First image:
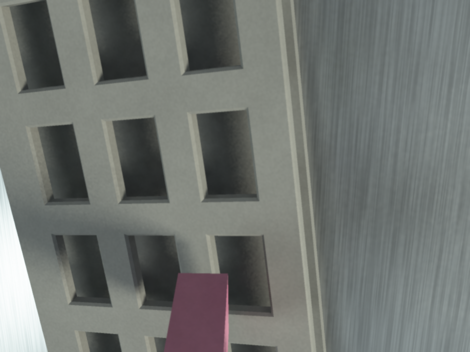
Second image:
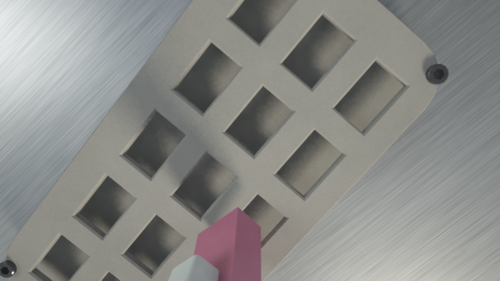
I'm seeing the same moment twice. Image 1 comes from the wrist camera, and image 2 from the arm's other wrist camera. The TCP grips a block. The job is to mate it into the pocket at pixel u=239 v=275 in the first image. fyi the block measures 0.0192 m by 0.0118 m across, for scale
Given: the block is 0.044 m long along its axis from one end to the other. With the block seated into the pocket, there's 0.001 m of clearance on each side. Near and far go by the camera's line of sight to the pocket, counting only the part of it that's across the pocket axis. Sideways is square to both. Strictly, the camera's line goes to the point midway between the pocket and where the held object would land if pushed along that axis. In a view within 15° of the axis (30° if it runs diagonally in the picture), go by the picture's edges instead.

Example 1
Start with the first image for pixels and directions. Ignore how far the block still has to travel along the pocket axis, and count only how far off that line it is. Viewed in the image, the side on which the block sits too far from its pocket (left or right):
Left
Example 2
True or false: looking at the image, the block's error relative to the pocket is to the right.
False
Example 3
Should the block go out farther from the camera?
No
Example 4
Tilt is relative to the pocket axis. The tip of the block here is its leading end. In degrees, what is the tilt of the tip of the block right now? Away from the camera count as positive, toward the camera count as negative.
-2°
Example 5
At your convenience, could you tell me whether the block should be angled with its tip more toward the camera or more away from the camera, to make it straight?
Away
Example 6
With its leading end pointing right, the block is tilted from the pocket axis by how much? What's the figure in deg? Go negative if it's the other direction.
-20
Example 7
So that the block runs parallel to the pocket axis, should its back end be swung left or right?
Left
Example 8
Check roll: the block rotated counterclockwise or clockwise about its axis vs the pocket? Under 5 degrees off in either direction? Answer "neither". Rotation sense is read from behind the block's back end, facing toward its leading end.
Clockwise
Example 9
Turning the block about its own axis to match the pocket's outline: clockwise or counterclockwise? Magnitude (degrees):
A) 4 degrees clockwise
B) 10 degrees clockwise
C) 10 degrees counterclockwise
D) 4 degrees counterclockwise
C
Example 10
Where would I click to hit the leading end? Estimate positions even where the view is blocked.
[204, 300]
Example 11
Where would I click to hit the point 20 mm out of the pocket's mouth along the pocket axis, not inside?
[212, 318]
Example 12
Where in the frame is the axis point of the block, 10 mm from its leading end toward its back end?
[201, 331]
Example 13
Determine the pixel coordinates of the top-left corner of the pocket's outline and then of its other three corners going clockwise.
[208, 236], [261, 237], [270, 314], [220, 311]
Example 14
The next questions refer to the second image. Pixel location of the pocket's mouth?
[253, 227]
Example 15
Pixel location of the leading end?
[229, 228]
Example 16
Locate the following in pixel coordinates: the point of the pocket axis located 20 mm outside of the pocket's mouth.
[249, 252]
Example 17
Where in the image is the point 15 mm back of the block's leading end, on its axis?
[225, 262]
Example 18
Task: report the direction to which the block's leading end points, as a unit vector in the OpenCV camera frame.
[0.02, -0.49, 0.87]
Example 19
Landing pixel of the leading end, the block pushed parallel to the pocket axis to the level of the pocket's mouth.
[231, 221]
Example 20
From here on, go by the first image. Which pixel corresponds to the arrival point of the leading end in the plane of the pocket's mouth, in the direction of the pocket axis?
[214, 287]
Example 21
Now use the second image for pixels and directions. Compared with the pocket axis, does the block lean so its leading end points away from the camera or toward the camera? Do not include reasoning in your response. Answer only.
Toward
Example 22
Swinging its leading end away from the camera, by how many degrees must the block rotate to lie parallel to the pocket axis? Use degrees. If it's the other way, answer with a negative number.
19
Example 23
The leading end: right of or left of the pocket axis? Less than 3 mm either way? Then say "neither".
Left
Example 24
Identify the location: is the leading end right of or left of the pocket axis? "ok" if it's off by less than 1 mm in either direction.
Left
